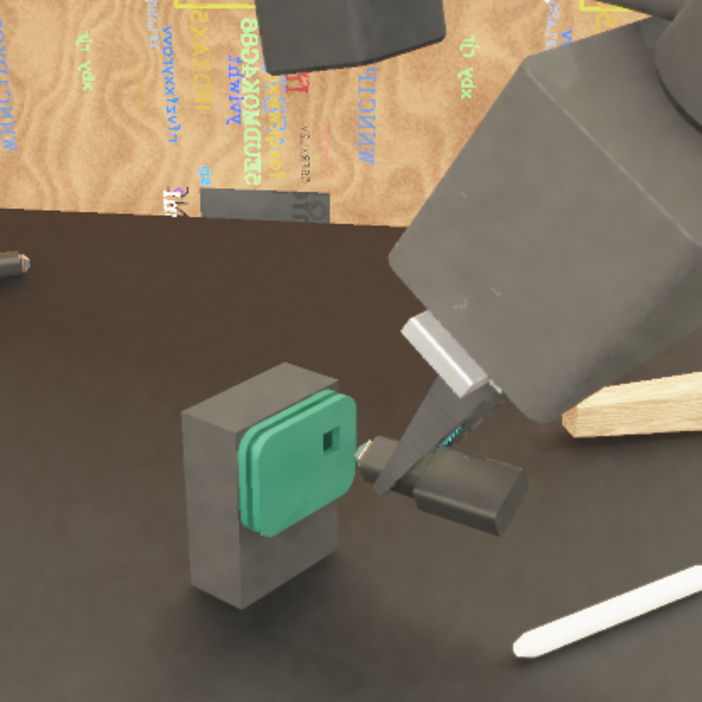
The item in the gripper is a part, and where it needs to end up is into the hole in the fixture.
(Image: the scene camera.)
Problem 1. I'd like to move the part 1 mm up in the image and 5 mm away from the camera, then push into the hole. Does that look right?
Not yet. That move goes the wrong way. Tilt the part's back end 2° down in the image and 5° toward the camera, pivoting on its leading end. Twist it 30° clockwise, as seen from its back end. Shift the part 1 mm up in the image and 5 mm toward the camera. Then slide it straight in.
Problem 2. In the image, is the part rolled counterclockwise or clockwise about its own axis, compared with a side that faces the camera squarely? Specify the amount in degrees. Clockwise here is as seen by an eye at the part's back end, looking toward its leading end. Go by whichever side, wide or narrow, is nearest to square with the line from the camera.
Hard to tell from this view: probably between 54° clockwise and 25° clockwise. A closer look or another angle would help.
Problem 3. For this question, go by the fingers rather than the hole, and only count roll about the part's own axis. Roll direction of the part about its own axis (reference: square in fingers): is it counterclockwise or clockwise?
counterclockwise
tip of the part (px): (358, 454)
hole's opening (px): (331, 441)
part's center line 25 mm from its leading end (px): (423, 475)
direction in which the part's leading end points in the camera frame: [-0.79, -0.30, 0.53]
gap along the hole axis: 8 mm
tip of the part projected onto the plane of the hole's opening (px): (338, 447)
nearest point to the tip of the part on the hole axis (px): (350, 448)
